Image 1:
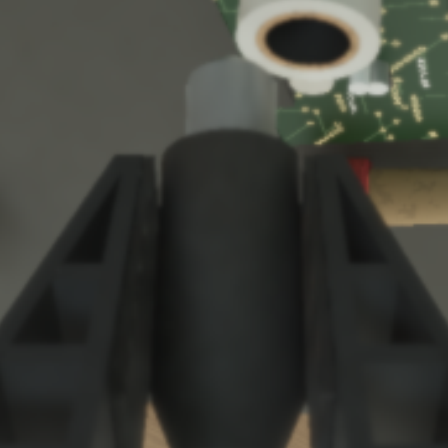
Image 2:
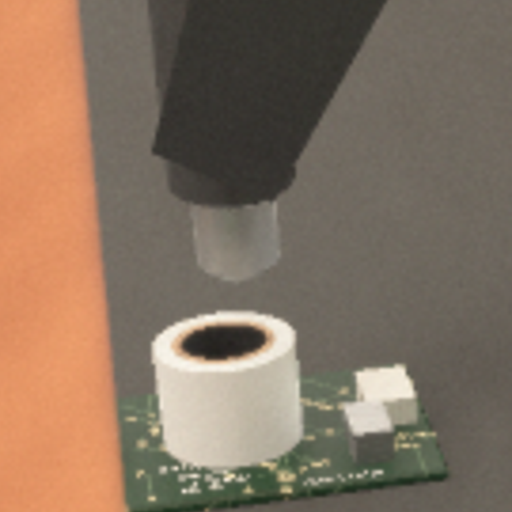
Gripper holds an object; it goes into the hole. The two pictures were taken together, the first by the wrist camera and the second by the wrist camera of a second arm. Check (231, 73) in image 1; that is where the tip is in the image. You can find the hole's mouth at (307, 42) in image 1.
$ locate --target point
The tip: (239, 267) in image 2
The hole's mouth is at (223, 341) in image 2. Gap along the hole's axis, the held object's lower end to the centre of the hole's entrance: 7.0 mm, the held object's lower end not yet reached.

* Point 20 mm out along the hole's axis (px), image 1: (298, 168)
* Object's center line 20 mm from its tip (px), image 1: (230, 204)
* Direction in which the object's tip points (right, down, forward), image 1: [0.00, -0.87, 0.49]
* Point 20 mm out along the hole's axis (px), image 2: (209, 208)
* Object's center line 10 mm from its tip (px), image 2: (233, 204)
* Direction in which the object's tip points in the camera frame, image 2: [0.04, 0.78, 0.63]
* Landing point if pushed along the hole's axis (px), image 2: (243, 312)
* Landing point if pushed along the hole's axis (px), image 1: (236, 31)
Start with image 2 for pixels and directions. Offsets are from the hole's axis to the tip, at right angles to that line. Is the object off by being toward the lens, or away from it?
Away from the lens, 10 mm.
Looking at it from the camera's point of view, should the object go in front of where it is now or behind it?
front
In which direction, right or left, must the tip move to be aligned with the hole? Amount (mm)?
3 mm left
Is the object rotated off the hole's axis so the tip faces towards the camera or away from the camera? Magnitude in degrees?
5° away
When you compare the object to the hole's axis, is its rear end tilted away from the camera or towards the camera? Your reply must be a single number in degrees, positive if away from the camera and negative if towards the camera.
-5
